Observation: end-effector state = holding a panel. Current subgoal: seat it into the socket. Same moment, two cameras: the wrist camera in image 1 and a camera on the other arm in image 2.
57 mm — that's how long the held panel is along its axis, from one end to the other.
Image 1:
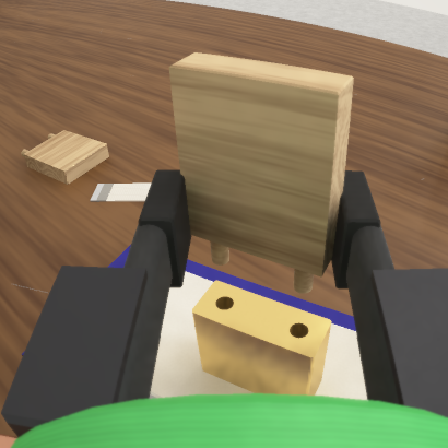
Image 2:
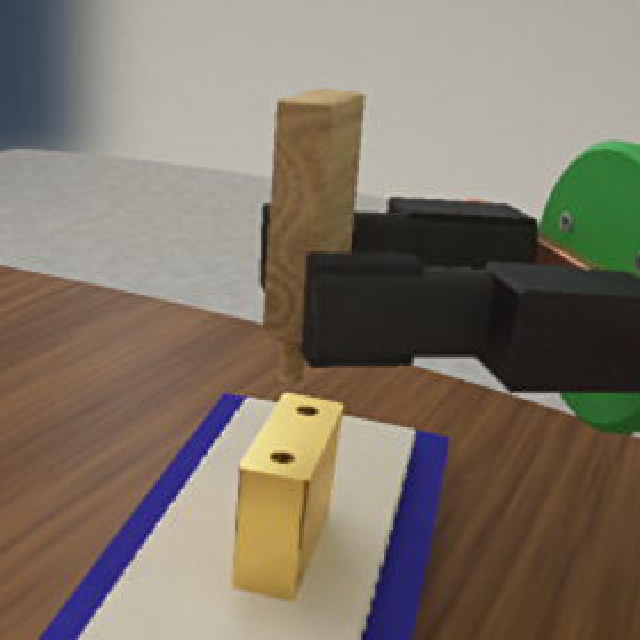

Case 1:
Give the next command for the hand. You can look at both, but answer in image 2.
It's lined up and straight, so push it straight in.
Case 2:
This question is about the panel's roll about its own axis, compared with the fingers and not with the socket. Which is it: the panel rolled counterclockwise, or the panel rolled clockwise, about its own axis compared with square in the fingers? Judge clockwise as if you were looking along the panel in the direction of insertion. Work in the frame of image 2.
Clockwise
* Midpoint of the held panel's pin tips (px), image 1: (260, 274)
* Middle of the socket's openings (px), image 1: (260, 316)
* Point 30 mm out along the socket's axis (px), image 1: (260, 240)
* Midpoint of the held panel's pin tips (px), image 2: (303, 359)
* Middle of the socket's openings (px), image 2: (295, 432)
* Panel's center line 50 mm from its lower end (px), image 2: (322, 129)
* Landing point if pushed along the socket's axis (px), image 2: (296, 432)
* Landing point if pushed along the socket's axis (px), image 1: (260, 317)
